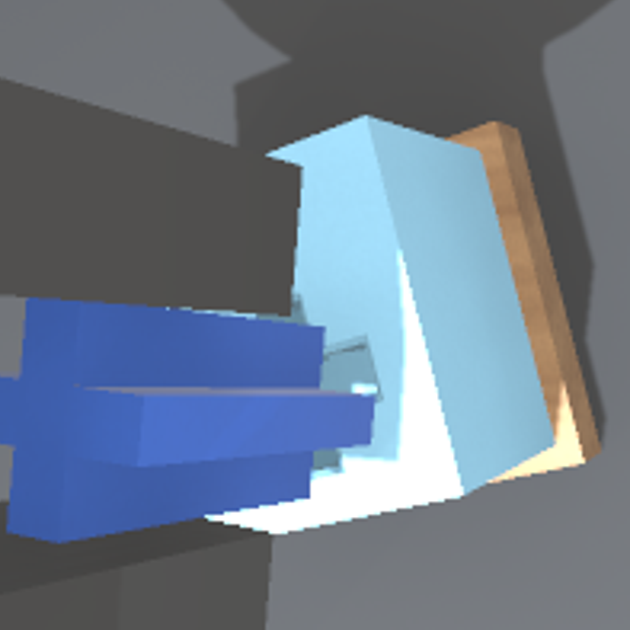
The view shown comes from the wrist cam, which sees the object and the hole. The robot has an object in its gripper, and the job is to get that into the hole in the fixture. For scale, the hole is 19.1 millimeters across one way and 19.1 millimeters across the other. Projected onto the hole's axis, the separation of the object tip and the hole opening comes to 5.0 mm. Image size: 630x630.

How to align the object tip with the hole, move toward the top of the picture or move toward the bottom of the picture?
Up

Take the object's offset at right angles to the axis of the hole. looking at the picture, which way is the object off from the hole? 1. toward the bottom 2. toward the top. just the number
1

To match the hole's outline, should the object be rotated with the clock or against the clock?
against

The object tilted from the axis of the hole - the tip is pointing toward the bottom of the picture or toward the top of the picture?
Down

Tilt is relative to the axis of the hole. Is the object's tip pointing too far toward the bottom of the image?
Yes

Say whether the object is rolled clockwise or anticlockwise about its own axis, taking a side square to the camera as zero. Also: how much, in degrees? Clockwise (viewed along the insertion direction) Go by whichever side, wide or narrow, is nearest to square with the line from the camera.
Clockwise, 7.6°

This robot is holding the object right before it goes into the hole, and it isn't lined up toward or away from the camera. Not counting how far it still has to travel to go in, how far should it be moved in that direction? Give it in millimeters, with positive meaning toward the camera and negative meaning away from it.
-2.5 mm

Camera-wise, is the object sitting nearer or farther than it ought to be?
nearer

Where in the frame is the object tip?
(296, 410)

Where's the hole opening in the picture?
(294, 389)

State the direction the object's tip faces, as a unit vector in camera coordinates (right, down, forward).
[0.44, 0.01, 0.90]

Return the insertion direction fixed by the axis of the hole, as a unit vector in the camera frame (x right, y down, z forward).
[0.42, -0.09, 0.90]

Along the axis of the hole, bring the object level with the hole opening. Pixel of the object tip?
(318, 405)
